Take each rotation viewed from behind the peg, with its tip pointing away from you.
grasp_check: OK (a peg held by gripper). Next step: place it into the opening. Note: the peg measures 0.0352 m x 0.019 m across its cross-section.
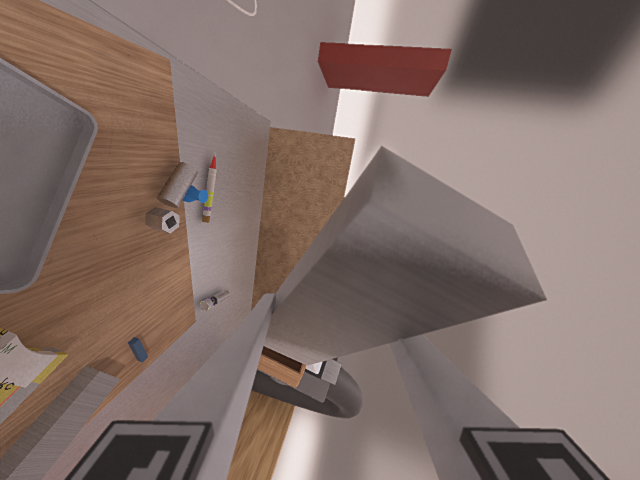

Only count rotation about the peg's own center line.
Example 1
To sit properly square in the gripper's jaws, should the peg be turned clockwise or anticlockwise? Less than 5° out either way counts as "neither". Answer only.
anticlockwise
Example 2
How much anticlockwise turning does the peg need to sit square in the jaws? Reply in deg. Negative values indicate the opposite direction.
17
